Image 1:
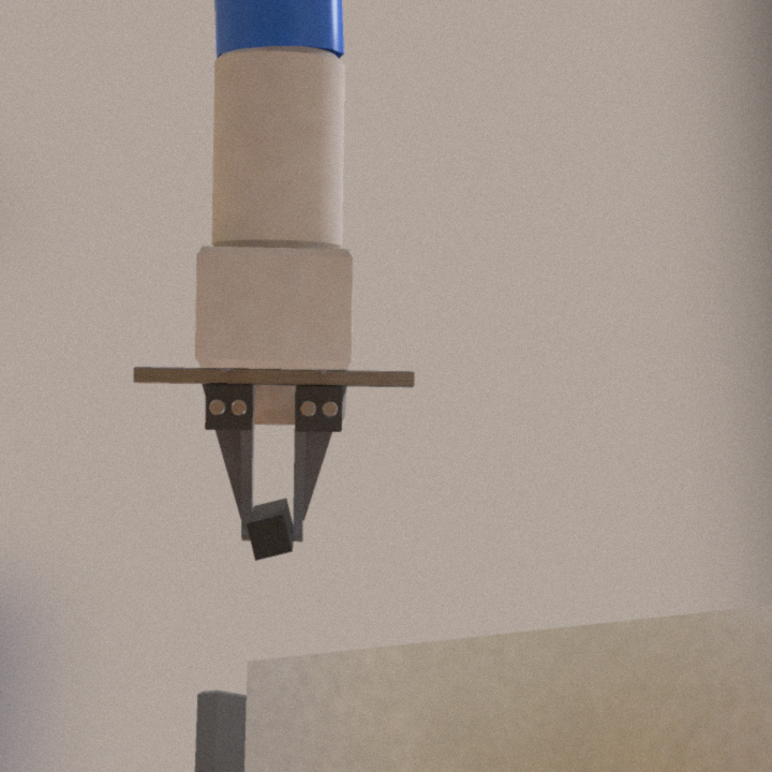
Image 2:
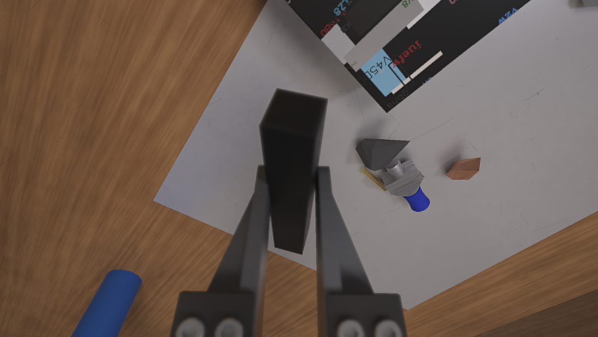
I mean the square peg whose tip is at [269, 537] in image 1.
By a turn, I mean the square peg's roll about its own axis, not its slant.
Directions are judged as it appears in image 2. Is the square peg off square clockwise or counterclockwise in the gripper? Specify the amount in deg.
clockwise, 14°

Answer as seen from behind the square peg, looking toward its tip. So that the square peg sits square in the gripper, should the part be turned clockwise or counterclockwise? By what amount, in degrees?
counterclockwise, 14°

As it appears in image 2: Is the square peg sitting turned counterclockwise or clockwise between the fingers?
clockwise
